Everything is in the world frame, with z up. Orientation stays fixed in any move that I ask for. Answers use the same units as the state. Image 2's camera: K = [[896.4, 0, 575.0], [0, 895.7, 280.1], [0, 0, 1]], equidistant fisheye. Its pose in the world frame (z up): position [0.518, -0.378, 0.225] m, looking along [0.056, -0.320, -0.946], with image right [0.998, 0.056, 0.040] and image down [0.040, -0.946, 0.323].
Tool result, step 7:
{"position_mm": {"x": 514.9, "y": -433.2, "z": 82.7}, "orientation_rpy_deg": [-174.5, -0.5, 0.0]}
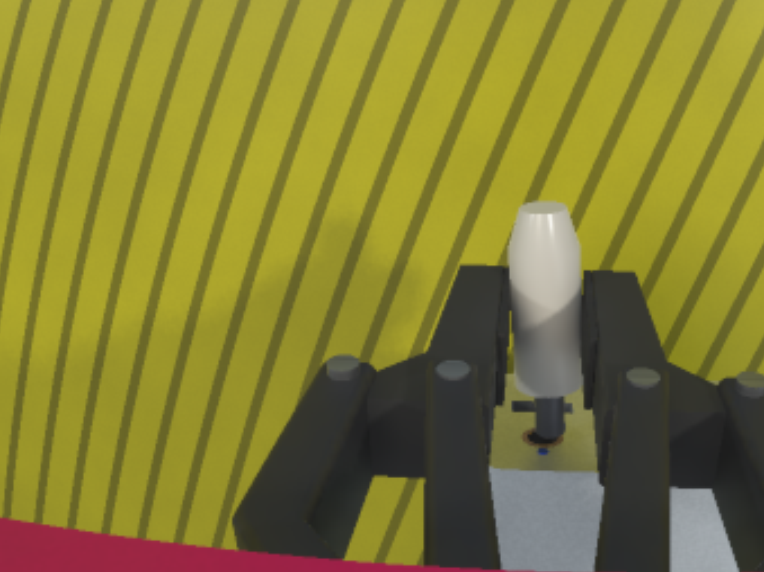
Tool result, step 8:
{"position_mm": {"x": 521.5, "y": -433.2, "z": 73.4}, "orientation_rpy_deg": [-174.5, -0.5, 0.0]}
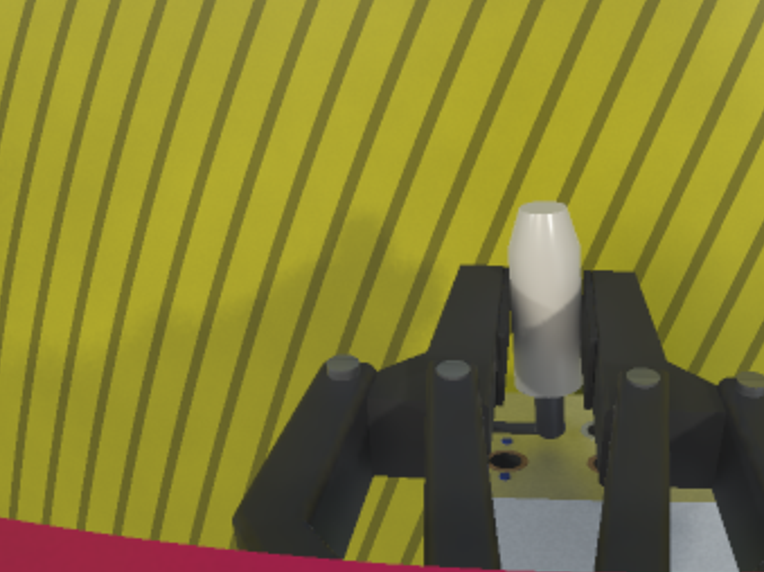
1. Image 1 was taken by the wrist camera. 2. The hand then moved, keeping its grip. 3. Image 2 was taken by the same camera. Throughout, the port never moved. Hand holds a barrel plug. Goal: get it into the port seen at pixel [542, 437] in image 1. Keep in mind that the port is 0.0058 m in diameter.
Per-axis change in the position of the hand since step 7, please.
{"x": 6.6, "y": 0.0, "z": -9.3}

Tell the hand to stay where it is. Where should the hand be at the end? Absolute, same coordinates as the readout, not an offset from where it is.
{"x": 521.5, "y": -433.2, "z": 73.4}
